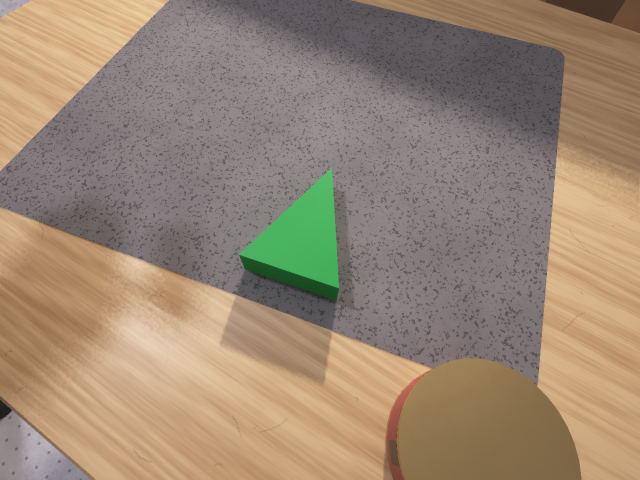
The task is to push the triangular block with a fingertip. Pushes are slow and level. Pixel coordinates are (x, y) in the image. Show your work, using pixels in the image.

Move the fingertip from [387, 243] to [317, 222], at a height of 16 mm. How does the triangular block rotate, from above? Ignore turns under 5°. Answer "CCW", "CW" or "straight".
Center of mass: [304, 241]
Looking along the push, its line passes 14 mm right of the center of mass.
Pushing on the right turns it counterclockwise.
Answer: CCW
